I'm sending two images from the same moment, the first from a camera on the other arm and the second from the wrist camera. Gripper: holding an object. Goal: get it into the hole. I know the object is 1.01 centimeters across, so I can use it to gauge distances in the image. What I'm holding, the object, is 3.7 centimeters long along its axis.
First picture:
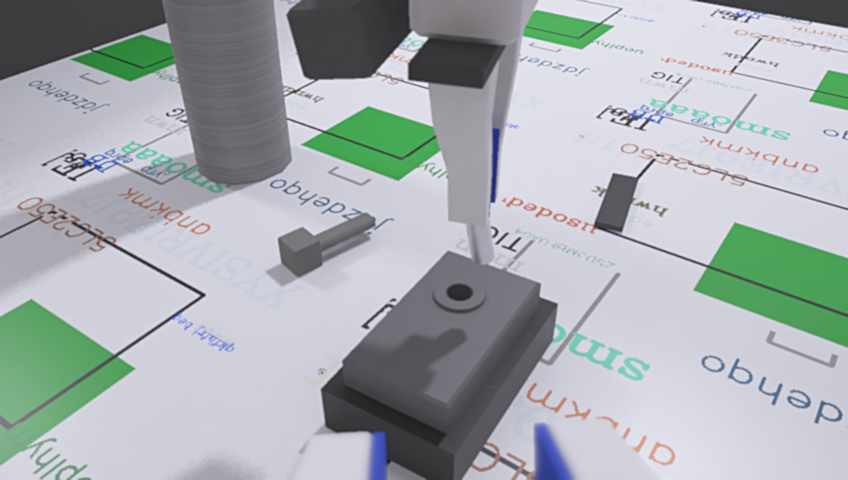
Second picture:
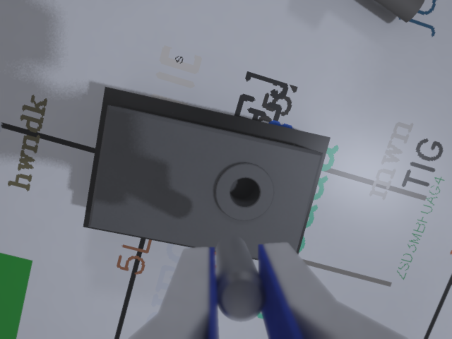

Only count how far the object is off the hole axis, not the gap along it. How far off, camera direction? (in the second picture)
9 mm too far from the camera.

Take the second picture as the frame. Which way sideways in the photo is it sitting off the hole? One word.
left

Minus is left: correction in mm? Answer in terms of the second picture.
11 mm

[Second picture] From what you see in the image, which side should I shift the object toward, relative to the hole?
The right

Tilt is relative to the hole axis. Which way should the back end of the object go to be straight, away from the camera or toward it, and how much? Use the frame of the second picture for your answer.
Away from the camera, 9.9 degrees.

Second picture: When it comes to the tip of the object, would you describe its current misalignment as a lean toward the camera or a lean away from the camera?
Away
